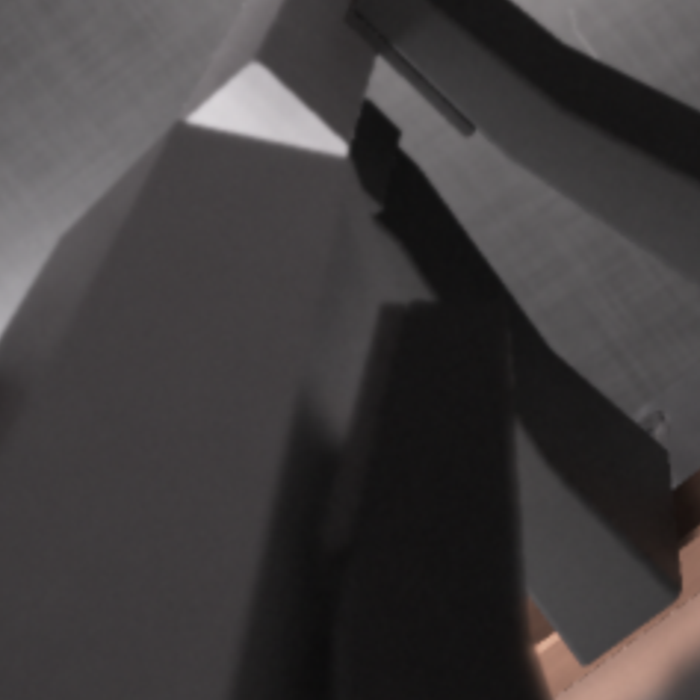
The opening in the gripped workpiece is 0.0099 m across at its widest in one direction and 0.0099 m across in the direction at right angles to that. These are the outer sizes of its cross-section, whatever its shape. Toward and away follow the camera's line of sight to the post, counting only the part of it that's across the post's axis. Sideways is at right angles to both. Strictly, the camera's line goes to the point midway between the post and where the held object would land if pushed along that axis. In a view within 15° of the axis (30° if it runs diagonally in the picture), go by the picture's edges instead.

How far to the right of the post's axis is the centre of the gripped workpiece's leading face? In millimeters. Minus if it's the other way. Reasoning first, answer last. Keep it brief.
Leading end at (234, 268), post at (256, 146)
Gap along the axis ≈ 15.8 mm
Pushed straight on, it lands at (285, 142)
Its miss has a component of 25.5 px to the right
Scale that way ≈ 14.31 px/mm
Offset = 25.5 / 14.31 = 1.8 mm
Final answer: 1.8

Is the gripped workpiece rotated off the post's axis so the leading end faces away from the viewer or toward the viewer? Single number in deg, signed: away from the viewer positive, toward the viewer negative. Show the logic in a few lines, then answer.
If it were straight, the gripped workpiece would be seen about 35° from end-on
It's seen about 31° from end-on
Its back end leans 35 - 31 = 4° toward the viewer, so its leading end points away from the viewer
Final answer: 4

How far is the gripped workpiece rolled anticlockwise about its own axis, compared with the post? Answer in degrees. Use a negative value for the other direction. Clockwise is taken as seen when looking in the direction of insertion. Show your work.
Across its leading end, its midline runs from (92, 306) to (376, 230)
Matched to the post, that would run from (131, 359) to (340, 175)
So it's rolled about 27° clockwise
Final answer: -27

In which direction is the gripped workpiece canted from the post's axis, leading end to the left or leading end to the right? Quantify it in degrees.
2° left

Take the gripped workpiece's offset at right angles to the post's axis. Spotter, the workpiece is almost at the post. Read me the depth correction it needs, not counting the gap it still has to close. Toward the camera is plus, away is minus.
-1.1 mm

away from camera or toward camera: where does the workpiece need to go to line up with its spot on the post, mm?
away from camera, 1.1 mm
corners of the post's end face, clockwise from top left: (160, 142), (255, 59), (352, 150), (257, 230)
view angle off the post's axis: 30°
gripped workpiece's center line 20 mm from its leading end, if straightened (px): (134, 514)
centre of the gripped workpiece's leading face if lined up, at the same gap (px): (199, 272)
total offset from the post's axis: 2.1 mm
